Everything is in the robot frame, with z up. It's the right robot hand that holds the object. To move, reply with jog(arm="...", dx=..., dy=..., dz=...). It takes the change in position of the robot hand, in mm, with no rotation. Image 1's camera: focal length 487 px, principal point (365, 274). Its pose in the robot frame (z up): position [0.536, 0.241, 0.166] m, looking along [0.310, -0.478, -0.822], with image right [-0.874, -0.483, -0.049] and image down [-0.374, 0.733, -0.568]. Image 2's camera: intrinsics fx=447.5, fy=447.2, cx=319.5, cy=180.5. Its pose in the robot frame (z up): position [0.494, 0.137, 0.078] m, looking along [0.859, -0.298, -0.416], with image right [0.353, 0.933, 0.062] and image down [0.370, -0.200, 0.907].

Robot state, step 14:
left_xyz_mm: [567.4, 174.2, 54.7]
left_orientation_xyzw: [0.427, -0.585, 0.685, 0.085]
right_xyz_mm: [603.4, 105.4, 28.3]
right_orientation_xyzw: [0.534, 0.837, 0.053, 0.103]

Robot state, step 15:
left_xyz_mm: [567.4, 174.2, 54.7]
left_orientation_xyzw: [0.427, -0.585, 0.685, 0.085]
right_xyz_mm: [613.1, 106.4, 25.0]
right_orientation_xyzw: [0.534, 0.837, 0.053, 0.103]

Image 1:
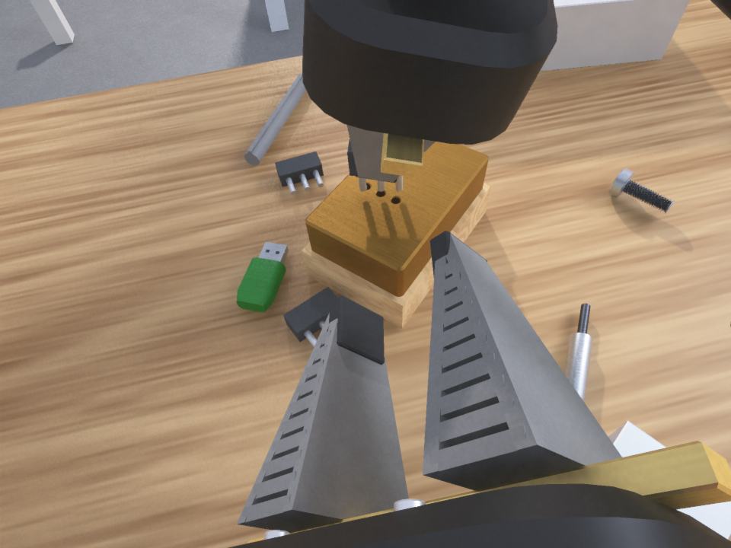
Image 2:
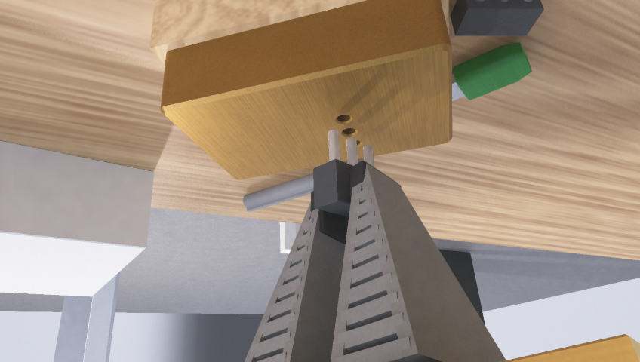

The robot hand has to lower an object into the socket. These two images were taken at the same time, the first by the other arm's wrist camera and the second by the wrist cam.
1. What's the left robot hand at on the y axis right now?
174.2
